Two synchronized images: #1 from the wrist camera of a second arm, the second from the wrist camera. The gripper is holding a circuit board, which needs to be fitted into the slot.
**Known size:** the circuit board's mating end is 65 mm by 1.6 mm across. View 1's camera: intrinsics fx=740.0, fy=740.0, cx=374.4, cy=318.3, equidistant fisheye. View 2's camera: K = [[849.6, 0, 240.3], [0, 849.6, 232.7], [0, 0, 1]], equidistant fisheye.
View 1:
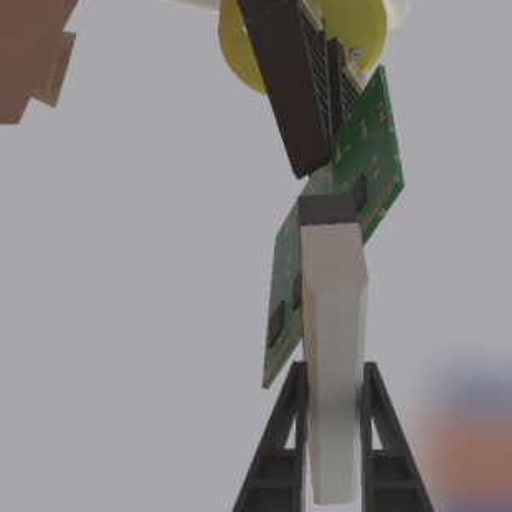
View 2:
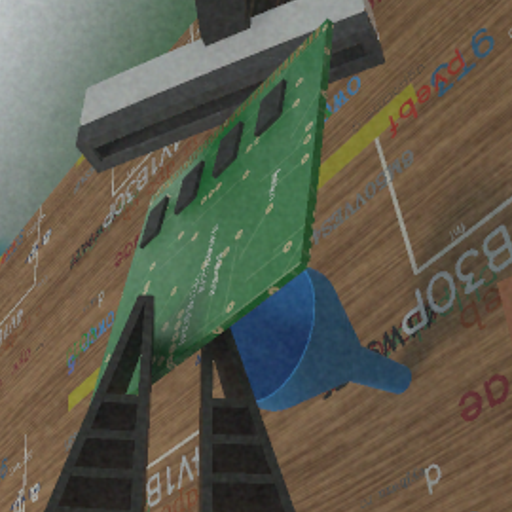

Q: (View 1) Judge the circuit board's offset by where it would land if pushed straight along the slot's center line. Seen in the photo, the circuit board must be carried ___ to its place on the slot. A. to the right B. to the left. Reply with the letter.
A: B
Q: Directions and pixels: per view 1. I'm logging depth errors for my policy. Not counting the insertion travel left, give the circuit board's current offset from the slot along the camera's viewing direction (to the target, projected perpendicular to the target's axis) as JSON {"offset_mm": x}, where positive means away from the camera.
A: {"offset_mm": -3}
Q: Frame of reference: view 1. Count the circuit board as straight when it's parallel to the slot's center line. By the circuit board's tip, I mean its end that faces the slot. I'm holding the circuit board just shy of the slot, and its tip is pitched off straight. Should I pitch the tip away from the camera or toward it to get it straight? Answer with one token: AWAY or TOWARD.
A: AWAY
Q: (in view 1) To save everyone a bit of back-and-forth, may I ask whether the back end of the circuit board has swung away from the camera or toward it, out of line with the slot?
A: Away
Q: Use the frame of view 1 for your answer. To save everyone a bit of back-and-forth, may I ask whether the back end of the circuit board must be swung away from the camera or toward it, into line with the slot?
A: Toward
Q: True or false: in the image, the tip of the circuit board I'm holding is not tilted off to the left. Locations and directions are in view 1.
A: False
